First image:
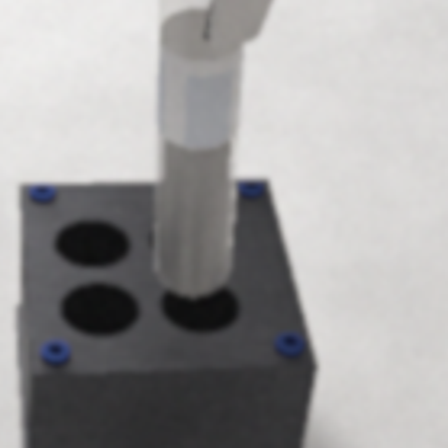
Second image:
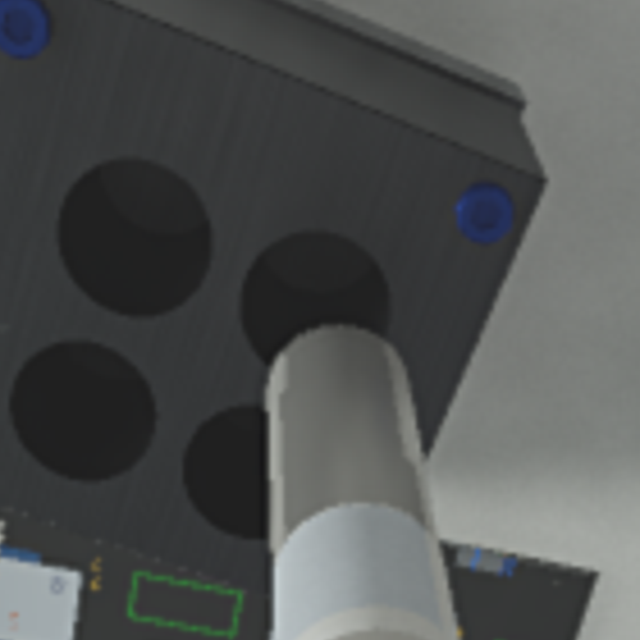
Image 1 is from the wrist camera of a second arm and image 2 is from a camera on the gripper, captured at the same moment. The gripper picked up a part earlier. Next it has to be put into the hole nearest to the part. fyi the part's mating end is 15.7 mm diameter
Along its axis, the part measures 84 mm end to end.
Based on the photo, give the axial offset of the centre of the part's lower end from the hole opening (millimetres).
14.3 mm
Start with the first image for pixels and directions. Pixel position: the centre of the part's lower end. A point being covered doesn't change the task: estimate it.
(192, 270)
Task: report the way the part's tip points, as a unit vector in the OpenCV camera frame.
[0.00, 0.67, 0.75]
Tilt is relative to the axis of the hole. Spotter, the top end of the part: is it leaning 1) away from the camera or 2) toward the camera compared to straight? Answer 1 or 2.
2
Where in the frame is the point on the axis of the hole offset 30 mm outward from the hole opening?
(211, 199)
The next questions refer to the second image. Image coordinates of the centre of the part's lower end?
(337, 389)
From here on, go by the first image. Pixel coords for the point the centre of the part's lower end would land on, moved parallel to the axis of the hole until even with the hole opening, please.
(187, 319)
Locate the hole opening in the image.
(200, 306)
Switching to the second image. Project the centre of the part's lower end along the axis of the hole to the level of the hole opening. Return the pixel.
(338, 348)
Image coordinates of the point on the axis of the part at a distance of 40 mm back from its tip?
(358, 572)
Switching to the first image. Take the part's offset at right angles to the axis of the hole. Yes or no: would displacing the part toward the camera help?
No
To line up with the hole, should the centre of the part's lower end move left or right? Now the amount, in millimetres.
right, 2.5 mm
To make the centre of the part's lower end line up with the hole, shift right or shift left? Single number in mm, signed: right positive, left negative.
2.5
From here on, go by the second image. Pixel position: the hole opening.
(315, 308)
